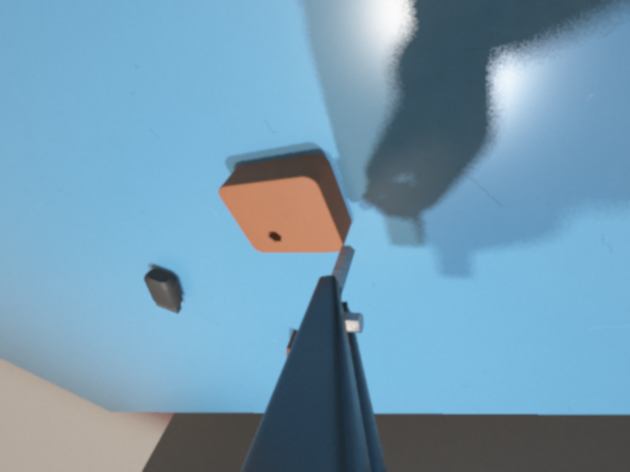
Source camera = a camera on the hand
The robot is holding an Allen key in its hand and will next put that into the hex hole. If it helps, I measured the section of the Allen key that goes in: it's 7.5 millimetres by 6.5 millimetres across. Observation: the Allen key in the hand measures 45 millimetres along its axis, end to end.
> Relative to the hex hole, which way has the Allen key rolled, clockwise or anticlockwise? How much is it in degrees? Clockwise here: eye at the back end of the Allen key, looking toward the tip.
Can't tell exactly from this view: somewhere between 26 degrees clockwise and 2 degrees anticlockwise. I'd look again from closer, or from another side.

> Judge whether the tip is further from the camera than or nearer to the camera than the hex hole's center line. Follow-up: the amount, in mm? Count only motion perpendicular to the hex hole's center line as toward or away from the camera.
nearer, 26.5 mm

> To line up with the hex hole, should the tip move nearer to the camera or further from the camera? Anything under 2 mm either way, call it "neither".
further

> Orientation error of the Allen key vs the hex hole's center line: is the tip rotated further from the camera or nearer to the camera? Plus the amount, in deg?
further, 7 degrees

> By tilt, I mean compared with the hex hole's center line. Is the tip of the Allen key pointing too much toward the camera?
No
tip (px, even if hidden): (347, 250)
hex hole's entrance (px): (274, 236)
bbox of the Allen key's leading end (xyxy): [341, 245, 354, 254]
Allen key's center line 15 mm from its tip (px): (340, 272)
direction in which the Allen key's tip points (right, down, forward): [0.29, -0.62, 0.73]
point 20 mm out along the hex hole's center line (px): (259, 264)
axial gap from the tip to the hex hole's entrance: 9.5 mm
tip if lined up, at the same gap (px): (267, 249)
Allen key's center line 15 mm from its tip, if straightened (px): (339, 275)
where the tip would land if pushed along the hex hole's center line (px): (352, 235)
